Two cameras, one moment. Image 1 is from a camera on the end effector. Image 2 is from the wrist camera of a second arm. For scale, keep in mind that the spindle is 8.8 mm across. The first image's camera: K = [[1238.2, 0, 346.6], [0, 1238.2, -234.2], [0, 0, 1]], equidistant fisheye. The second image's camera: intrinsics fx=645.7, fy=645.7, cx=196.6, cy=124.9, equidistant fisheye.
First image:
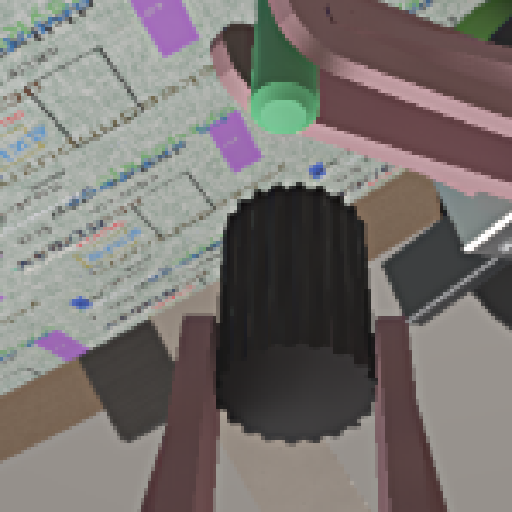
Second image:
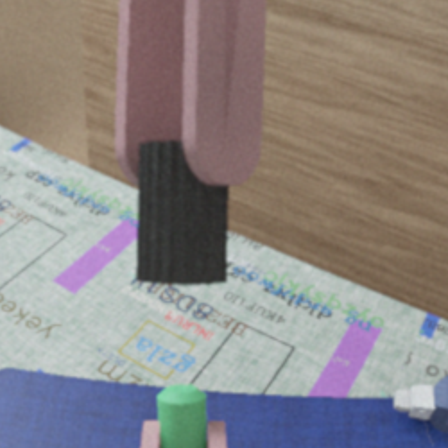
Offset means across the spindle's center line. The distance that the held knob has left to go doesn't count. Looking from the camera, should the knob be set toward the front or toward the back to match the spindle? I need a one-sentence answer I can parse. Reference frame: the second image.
It should be set toward the back.
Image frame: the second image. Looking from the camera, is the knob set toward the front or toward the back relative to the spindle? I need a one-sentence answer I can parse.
It is set toward the front.
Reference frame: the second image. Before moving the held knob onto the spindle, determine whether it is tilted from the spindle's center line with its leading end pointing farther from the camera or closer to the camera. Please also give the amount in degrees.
1° closer
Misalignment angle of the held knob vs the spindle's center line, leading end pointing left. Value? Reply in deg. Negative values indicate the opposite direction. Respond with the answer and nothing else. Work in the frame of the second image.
3
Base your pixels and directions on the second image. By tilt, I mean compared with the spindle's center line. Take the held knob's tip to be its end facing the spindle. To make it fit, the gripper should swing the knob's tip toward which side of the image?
Right
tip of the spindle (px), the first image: (283, 116)
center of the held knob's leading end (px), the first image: (294, 235)
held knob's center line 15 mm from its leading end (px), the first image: (295, 331)
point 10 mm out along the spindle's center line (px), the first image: (281, 170)
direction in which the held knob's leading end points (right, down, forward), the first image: [-0.04, -0.36, 0.93]
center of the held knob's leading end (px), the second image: (181, 280)
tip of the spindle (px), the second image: (181, 388)
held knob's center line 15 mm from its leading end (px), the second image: (183, 195)
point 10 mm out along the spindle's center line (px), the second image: (179, 336)
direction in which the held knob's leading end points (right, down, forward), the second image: [-0.02, 0.99, -0.13]
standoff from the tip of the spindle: 20.4 mm
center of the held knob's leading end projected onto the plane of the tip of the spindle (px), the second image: (185, 390)
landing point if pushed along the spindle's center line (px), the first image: (296, 119)
